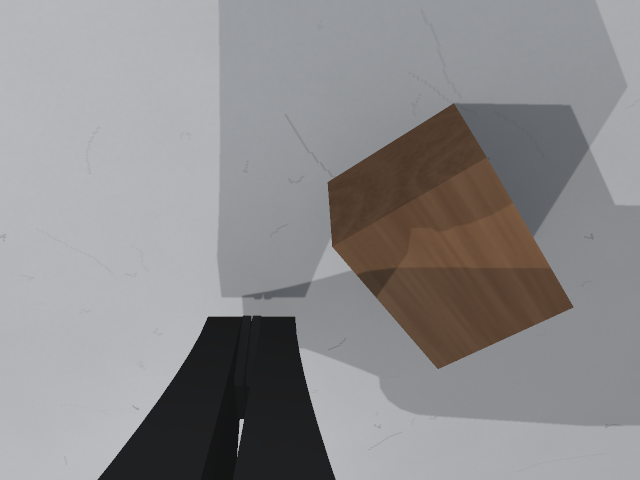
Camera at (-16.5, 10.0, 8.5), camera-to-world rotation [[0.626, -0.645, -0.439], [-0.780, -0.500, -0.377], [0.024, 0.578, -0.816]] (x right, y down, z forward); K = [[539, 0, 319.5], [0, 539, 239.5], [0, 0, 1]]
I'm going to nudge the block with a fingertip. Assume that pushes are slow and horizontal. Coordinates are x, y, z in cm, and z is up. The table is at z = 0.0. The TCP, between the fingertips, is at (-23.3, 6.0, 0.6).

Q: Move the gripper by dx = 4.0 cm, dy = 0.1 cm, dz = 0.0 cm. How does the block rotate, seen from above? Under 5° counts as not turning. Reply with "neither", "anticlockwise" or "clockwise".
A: clockwise
